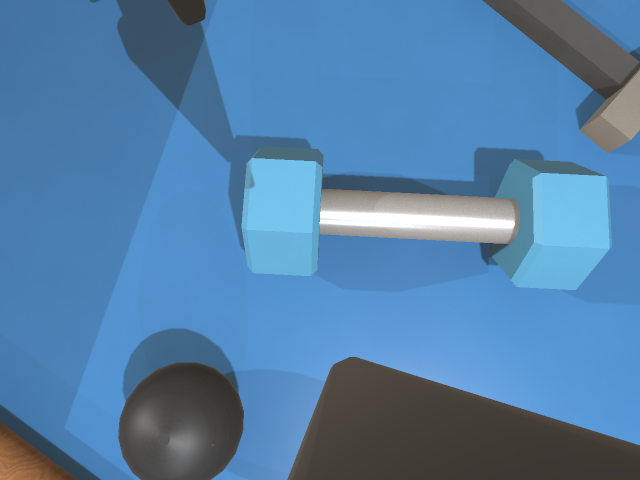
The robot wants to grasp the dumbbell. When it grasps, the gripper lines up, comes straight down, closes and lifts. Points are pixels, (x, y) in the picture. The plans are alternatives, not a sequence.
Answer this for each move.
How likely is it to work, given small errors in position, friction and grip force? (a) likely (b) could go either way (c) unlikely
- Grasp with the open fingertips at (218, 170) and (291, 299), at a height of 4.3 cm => c
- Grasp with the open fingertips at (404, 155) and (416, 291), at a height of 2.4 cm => a
